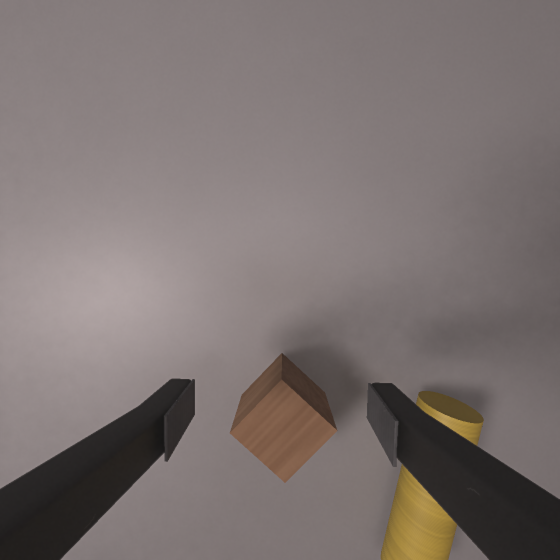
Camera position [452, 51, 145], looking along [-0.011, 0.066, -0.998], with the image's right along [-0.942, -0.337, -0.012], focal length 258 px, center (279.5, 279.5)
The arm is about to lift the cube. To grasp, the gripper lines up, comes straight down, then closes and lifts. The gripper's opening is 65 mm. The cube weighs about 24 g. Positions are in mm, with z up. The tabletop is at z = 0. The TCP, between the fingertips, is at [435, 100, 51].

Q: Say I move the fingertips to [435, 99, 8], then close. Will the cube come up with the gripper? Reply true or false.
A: false

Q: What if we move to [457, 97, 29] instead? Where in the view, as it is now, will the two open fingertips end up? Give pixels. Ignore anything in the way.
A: [168, 350] and [308, 353]

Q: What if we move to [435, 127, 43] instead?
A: [181, 445] and [336, 449]

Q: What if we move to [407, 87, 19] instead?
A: [277, 359] and [408, 362]

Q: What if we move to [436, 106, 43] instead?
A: [194, 401] and [353, 404]

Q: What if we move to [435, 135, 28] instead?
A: [188, 439] and [324, 442]

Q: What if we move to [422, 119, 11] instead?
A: [232, 398] and [353, 400]

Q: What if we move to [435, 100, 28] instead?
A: [212, 371] and [350, 373]
